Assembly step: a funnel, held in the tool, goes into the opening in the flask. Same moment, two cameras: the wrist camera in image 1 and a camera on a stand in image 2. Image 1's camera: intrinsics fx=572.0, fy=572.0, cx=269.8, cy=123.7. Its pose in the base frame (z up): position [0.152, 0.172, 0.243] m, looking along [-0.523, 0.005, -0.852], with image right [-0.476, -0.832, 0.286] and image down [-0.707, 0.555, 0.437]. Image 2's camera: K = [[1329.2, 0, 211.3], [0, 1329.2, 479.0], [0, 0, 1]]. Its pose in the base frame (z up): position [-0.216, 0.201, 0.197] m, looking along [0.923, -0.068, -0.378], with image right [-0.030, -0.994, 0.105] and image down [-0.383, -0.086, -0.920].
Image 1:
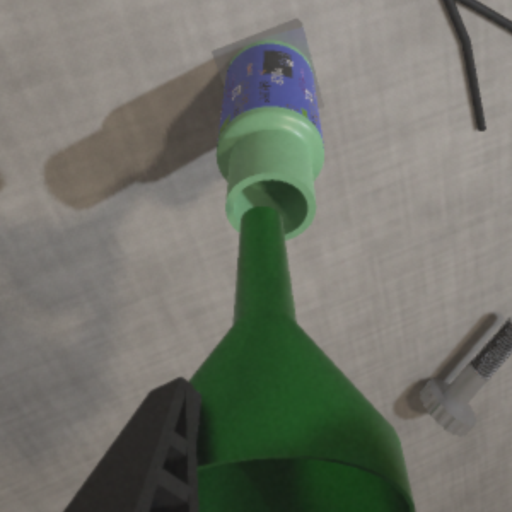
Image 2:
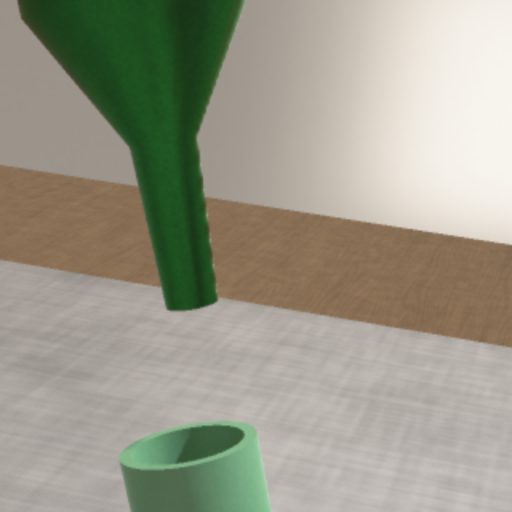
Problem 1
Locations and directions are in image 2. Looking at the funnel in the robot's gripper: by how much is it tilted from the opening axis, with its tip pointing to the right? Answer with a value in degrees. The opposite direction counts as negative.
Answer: -1
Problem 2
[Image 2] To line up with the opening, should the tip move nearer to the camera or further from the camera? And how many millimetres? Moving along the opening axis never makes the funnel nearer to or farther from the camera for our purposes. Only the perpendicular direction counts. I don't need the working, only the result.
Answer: nearer, 15.9 mm
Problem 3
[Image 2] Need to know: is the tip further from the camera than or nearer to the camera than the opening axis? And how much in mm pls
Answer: further, 15.9 mm
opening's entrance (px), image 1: (270, 209)
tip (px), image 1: (261, 222)
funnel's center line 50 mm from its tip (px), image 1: (267, 402)
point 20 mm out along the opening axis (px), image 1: (271, 254)
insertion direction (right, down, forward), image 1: [-0.01, -0.53, 0.85]
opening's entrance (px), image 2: (187, 444)
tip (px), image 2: (192, 303)
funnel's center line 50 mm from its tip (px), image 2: (148, 57)
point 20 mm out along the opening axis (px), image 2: (168, 350)
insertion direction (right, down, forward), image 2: [0.18, 0.93, 0.32]
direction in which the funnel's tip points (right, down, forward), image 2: [0.17, 0.92, 0.35]
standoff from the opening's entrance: 25.2 mm
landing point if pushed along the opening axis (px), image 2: (214, 417)
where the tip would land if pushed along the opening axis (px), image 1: (262, 165)
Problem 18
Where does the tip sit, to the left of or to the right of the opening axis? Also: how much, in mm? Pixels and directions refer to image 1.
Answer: left, 2.7 mm
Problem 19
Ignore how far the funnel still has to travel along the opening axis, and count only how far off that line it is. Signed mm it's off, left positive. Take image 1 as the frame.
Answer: 2.7 mm
